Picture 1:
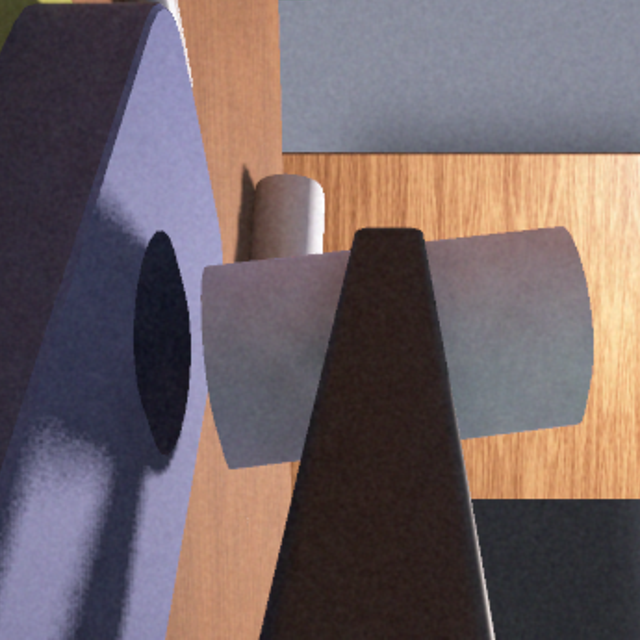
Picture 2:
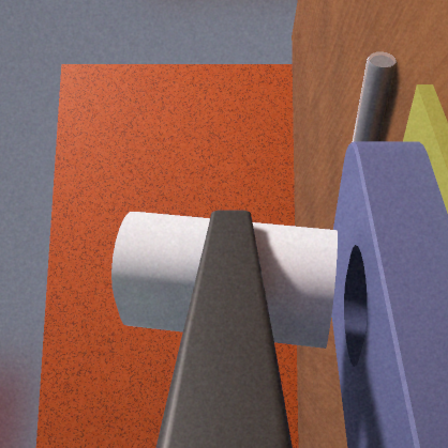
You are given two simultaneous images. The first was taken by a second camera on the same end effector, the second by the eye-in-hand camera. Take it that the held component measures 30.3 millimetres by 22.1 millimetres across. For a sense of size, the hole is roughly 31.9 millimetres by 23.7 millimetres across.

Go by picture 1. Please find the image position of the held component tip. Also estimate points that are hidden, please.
(219, 368)

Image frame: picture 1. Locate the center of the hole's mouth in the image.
(165, 343)

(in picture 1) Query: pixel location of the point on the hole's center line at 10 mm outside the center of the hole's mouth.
(242, 343)

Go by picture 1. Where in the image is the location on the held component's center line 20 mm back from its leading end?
(368, 350)

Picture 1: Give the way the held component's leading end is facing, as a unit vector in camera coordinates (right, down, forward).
[-0.99, 0.11, -0.09]

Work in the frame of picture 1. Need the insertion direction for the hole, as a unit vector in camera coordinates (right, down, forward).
[-1.00, 0.00, 0.00]

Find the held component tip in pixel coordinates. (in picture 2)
(331, 289)

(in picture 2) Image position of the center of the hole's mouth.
(354, 306)

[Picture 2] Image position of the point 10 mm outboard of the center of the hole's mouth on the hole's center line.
(312, 306)

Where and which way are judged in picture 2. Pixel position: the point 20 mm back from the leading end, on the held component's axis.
(245, 280)

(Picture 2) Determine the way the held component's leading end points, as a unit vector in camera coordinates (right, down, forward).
[0.99, 0.09, -0.11]

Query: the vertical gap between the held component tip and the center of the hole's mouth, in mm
6.1 mm

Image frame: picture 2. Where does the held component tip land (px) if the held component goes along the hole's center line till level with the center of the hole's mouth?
(357, 289)

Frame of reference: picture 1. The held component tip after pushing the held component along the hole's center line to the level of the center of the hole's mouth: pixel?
(173, 368)

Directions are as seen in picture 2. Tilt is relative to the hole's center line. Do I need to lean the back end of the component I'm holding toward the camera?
Yes.

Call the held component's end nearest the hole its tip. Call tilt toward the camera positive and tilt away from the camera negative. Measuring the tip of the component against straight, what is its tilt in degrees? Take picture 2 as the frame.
+5°

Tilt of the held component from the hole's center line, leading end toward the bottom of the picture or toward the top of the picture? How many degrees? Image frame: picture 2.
down, 6°

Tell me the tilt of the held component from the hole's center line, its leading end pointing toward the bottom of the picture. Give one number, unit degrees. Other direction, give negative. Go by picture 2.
6

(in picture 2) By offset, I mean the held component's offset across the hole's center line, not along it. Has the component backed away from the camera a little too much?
No

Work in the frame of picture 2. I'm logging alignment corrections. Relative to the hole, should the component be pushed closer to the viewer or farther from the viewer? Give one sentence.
It should be pushed farther from the viewer.

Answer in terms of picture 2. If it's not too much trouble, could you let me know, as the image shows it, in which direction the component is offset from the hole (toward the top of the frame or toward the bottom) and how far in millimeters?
Toward the top of the frame, 3.8 mm

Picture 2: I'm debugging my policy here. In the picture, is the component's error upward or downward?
Upward
